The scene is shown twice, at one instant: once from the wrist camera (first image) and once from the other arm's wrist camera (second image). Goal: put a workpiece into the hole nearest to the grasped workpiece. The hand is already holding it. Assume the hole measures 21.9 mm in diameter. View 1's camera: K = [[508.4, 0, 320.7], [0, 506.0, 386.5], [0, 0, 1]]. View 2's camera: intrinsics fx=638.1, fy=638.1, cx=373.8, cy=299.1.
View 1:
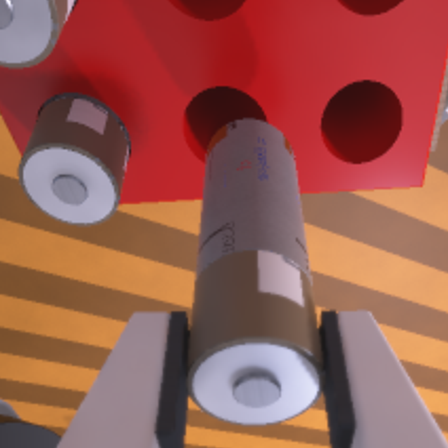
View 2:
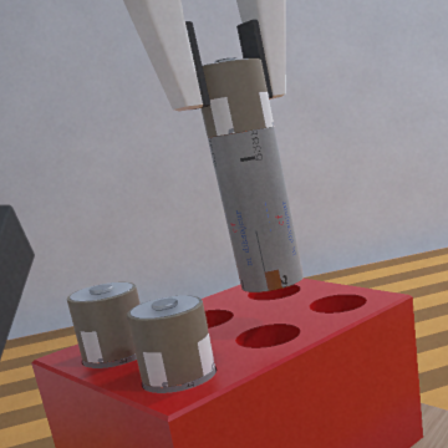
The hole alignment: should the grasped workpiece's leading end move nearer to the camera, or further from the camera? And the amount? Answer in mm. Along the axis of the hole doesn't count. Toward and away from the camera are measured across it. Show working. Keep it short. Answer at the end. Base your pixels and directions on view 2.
View 2: tip at (272, 283), hole at (268, 335)
View 1: tip at (251, 163), hole at (226, 131)
Let g be the gap along the axis, d the offset away from view 2's camera, and s the offset to the right in view 2
s ≈ 4.2 mm
In view 2 it looks 17.0 mm out along the axis: 0.94 g + 0.35 d = 17.0
In view 1 it looks 6.6 mm out along the axis: 0.46 g - 0.75 d + 0.48 s = 6.6
Solving: g = 16.6 mm, d = 4.1 mm
Final answer: nearer, 4.1 mm
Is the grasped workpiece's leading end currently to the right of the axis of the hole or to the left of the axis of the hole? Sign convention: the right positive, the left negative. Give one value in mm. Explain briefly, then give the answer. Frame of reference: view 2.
Tip at (272, 283), hole at (268, 335)
Gap along the axis ≈ 16.6 mm
Pushed straight in, it lands at (279, 329)
Its miss has a component of 12.4 px to the right
Scale that way ≈ 2.98 px/mm
Offset = 12.4 / 2.98 = 4.2 mm
Final answer: 4.2
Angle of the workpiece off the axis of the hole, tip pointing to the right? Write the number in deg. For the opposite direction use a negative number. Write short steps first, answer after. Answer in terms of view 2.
Tip at (272, 283)
50 mm back along its center line: (240, 131)
If it were straight, that would be at (250, 130)
The difference has a component of 9.4 px to the left
At about 3.25 px/mm, that's 9.4 / 3.25 = 2.9 mm
Its back end leans asin(2.9 / 50) = 3° that way, so its tip points to the right
Final answer: 3
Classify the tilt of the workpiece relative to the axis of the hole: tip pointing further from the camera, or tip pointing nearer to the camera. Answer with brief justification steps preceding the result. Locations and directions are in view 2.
If it were straight, the workpiece would be seen about 74° from end-on
It's seen about 77° from end-on
Its back end leans 77 - 74 = 3° further from the camera, so its tip points nearer to the camera
Final answer: nearer
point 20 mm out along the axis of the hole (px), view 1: (227, 174)
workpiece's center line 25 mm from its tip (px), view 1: (252, 222)
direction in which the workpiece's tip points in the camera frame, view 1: [-0.10, -0.77, 0.64]
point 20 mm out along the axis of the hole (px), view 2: (259, 278)
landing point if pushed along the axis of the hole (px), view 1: (248, 128)
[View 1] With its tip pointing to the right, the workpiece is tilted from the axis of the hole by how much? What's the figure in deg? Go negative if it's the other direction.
1
